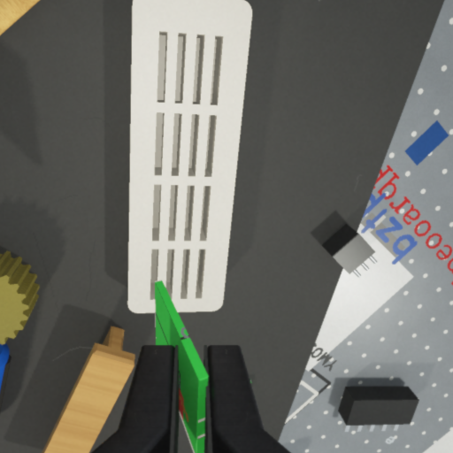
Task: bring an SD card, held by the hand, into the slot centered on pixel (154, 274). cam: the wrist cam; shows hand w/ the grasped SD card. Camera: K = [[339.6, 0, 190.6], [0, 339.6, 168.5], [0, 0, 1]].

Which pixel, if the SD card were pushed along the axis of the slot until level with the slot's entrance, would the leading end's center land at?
(155, 240)
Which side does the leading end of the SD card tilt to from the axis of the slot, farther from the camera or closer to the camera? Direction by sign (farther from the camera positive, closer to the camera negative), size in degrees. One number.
-4
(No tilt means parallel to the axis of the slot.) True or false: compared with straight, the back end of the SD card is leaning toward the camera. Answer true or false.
false
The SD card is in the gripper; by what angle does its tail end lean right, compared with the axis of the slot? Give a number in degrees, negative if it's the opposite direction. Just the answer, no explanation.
15
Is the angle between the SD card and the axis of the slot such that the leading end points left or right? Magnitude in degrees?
15° left
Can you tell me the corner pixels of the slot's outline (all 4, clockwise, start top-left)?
(151, 248), (158, 248), (156, 299), (149, 299)
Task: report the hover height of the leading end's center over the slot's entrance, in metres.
0.0454
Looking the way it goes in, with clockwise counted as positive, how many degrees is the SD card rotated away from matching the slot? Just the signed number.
-3
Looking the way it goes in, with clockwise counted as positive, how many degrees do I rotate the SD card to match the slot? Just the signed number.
+3
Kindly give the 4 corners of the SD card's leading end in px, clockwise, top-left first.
(154, 280), (161, 279), (162, 344), (155, 346)
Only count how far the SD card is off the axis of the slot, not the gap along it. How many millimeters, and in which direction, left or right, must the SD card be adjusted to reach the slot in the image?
1.1 mm, left
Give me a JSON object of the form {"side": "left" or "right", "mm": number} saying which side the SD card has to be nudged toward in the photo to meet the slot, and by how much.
{"side": "left", "mm": 1.1}
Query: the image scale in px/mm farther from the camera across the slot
2.0
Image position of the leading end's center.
(158, 314)
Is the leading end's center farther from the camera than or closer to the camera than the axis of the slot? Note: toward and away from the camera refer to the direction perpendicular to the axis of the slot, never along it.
closer
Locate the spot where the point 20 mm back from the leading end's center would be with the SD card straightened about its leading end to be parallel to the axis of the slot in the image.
(160, 371)
